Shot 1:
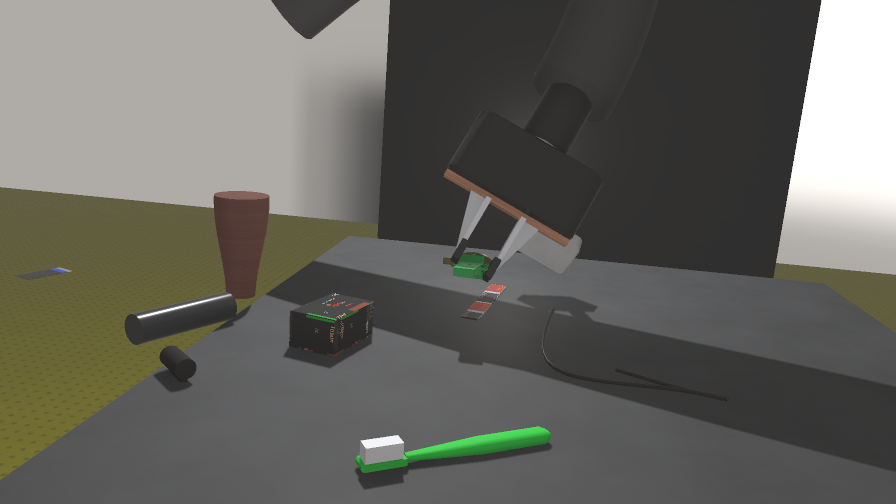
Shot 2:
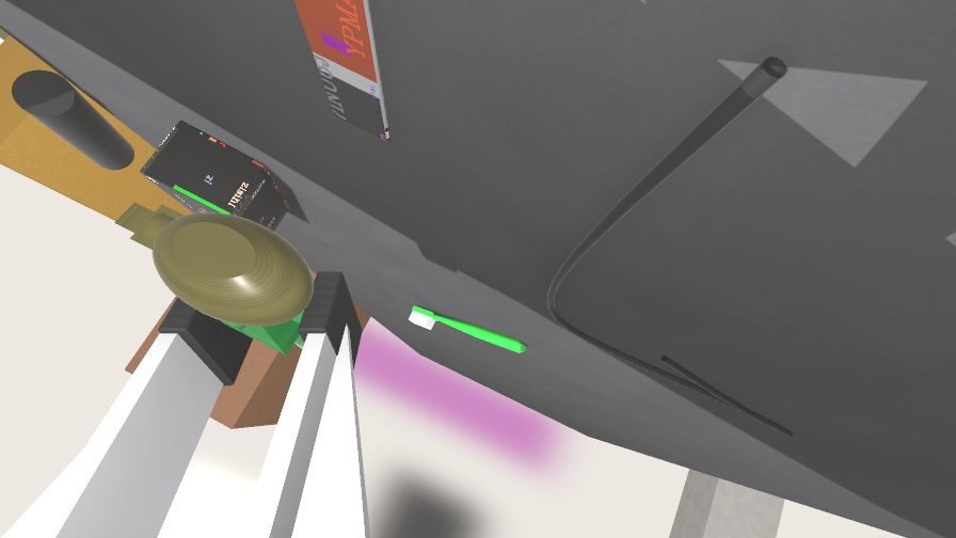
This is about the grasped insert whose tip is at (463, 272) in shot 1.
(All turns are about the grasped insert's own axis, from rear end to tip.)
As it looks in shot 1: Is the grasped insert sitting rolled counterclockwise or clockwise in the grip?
counterclockwise

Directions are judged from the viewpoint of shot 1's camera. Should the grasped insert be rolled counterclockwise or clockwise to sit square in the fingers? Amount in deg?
25° clockwise

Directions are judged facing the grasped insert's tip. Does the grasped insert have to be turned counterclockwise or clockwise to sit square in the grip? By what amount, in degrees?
25° clockwise

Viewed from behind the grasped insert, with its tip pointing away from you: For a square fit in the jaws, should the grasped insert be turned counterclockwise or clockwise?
counterclockwise

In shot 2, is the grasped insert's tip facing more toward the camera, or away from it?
away
